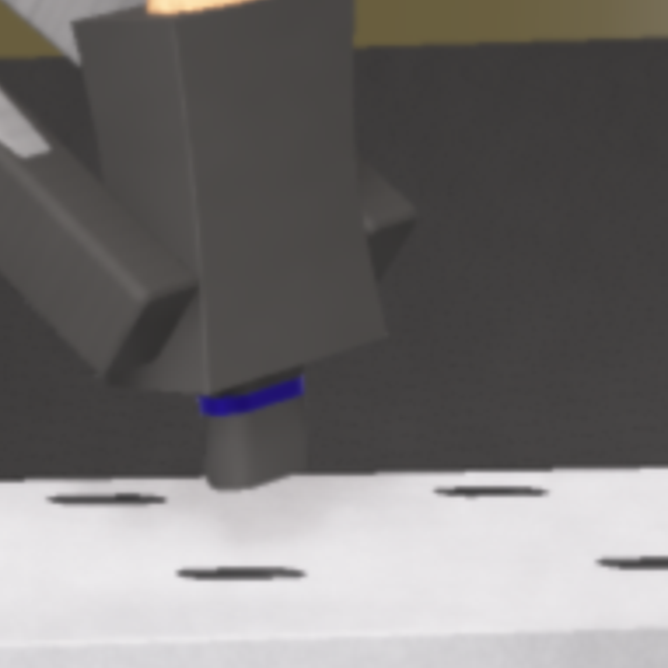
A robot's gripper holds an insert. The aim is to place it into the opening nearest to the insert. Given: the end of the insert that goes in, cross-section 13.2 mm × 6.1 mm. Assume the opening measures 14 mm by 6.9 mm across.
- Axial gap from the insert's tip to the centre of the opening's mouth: 10.0 mm
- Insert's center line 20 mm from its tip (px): (241,285)
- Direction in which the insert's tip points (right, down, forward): [0.12, 0.98, 0.16]
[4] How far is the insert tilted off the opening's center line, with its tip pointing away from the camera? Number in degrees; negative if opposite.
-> 3
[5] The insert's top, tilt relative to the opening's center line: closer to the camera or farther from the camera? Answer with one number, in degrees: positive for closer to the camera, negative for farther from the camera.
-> 3
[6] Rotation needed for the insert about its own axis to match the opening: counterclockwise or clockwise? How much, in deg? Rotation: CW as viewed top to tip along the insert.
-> 30° clockwise
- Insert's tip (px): (259,477)
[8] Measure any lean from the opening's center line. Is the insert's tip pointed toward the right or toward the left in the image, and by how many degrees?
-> Toward the right, 7°
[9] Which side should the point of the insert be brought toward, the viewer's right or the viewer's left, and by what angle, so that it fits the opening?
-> The viewer's left, 7°
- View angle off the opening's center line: 79°
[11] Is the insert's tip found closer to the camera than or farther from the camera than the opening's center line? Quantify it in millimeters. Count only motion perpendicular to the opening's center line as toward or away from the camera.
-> 0.5 mm farther
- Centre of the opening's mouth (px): (240,573)
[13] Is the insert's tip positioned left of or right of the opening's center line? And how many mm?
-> 1.5 mm right
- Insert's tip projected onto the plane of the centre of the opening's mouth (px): (255,573)
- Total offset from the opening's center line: 1.6 mm
